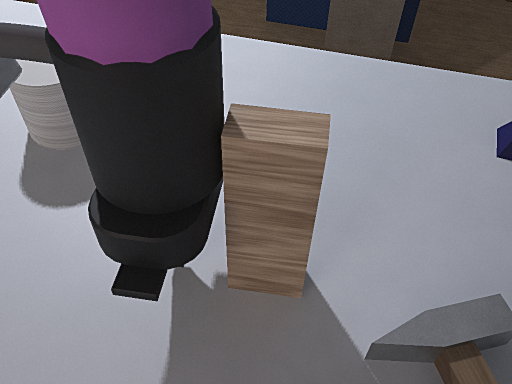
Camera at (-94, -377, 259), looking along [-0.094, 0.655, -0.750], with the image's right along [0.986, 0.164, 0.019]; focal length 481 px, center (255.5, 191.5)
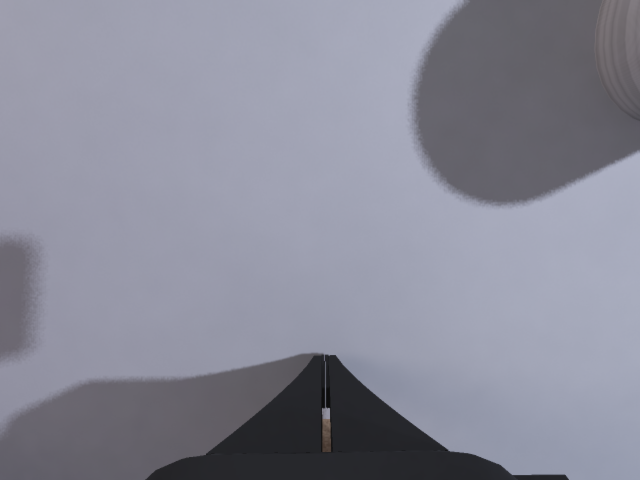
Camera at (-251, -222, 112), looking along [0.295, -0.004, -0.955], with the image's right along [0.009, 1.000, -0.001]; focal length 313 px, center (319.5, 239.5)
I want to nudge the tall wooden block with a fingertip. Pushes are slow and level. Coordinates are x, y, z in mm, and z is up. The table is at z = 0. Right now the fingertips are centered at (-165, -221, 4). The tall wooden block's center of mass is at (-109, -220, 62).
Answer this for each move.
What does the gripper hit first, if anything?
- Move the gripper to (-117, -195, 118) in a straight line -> The tall wooden block
